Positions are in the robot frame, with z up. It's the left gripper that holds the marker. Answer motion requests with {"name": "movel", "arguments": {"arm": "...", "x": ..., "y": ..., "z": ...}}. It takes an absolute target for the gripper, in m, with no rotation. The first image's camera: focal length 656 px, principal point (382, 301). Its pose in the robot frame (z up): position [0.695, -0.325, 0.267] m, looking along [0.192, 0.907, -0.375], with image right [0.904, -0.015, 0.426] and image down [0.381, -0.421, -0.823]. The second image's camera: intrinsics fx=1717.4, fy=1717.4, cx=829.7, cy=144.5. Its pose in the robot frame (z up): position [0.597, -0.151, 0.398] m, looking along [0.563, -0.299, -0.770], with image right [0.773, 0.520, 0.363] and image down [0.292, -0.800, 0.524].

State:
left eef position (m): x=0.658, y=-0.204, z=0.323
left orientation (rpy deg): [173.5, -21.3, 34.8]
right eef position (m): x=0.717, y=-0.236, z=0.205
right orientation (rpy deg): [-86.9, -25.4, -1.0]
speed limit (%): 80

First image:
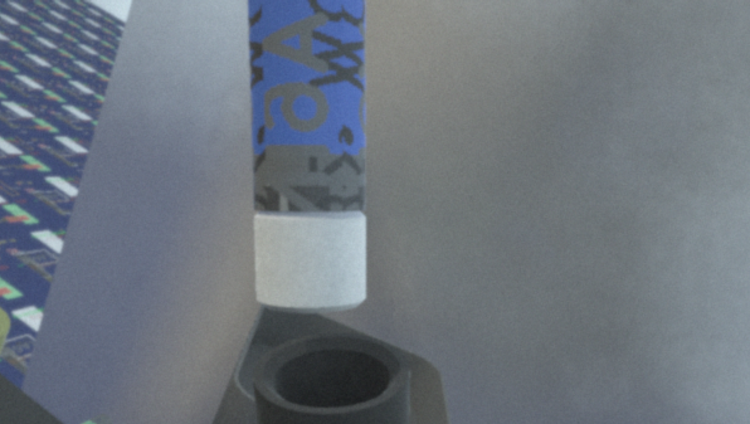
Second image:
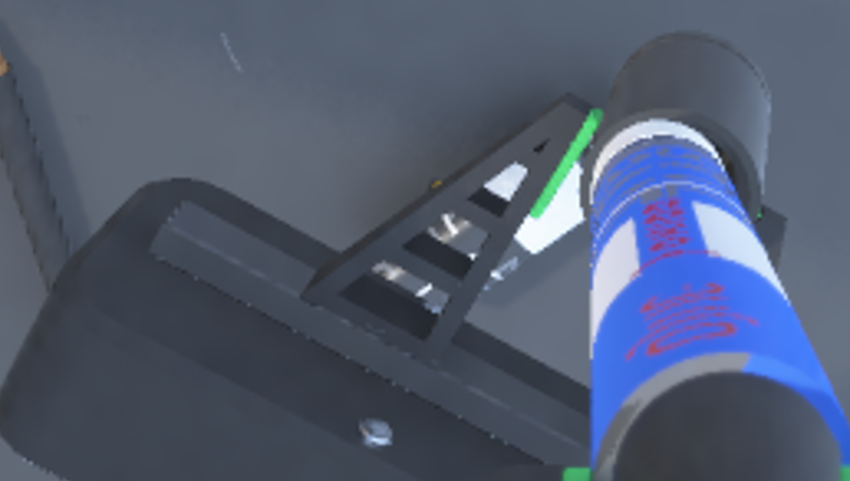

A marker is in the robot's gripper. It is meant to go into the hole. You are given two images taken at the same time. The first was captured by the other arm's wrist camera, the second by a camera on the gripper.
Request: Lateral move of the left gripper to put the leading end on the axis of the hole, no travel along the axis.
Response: {"name": "movel", "arguments": {"arm": "left", "x": 0.661, "y": -0.208, "z": 0.324}}
